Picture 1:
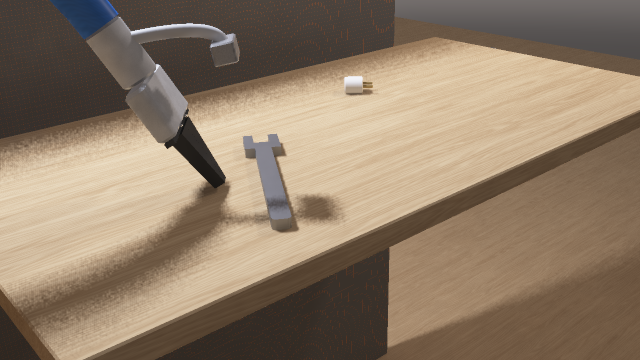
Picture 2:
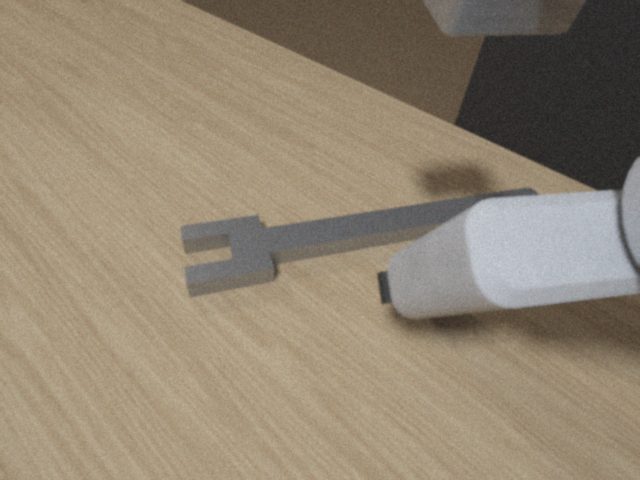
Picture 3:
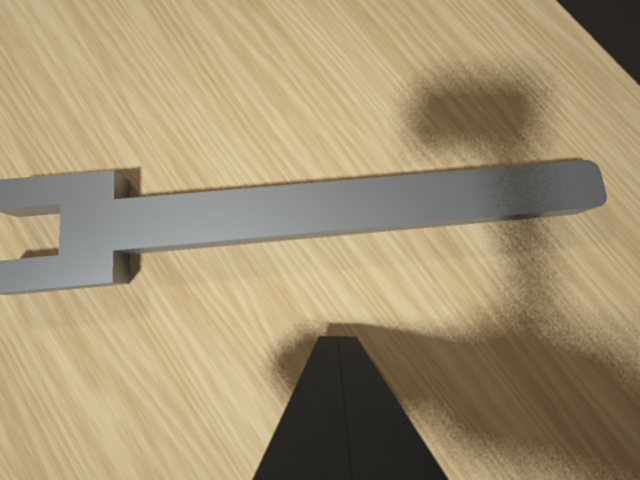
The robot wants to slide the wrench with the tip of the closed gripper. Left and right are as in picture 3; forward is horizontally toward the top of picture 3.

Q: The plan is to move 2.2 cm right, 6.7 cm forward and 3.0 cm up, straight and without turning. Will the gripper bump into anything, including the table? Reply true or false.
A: false

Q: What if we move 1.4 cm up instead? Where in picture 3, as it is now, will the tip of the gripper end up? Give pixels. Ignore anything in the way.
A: (339, 354)
